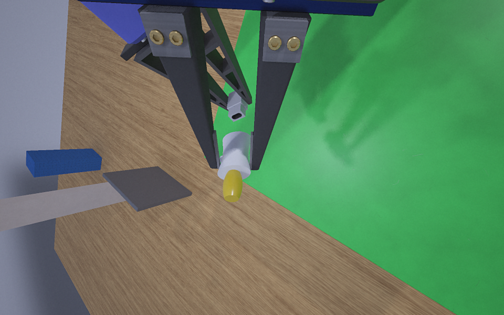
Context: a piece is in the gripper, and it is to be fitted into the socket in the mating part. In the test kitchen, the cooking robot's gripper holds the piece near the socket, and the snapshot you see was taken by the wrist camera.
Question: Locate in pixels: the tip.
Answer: (237, 133)
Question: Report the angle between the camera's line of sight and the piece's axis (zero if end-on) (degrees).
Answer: 43 degrees
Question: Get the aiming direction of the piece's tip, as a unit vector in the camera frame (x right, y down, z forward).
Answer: [0.02, -0.76, 0.65]
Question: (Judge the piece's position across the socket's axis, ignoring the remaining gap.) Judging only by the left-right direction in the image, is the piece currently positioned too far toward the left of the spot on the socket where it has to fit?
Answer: No
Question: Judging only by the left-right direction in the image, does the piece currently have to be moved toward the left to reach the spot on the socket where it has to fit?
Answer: Yes
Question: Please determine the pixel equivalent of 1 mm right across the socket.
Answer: 1.0
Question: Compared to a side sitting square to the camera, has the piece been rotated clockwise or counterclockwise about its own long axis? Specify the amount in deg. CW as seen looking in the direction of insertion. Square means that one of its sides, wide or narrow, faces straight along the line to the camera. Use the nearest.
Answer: Unclear from this view: somewhere between 5 degrees counterclockwise and 37 degrees counterclockwise. I'd look again from closer, or from another side.
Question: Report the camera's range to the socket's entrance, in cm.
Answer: 21.7 cm
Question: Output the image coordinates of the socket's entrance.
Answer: (236, 116)
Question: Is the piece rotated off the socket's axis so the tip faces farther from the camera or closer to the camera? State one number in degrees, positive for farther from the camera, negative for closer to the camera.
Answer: +4
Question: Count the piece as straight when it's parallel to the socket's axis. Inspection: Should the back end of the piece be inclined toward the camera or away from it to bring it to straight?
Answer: The back end should be inclined 4° away from the camera.
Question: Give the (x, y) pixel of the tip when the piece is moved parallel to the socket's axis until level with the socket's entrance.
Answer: (238, 117)
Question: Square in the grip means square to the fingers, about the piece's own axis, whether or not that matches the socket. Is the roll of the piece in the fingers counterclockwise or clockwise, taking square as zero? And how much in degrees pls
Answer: Hard to tell from this view: somewhere between 15 degrees counterclockwise and 47 degrees counterclockwise. I'd look again from closer, or from another side.
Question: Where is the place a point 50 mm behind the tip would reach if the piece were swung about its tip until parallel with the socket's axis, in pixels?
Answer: (234, 177)
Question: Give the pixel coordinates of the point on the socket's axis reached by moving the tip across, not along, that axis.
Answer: (235, 132)
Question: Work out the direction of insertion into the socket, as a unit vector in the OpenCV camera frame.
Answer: [0.01, -0.81, 0.59]
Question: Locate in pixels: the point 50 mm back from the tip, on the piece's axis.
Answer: (233, 174)
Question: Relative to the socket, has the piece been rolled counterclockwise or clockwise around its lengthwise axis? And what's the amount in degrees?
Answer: Hard to tell from this view: probably between 20 degrees clockwise and 12 degrees counterclockwise. I'd look again from closer, or from another side.
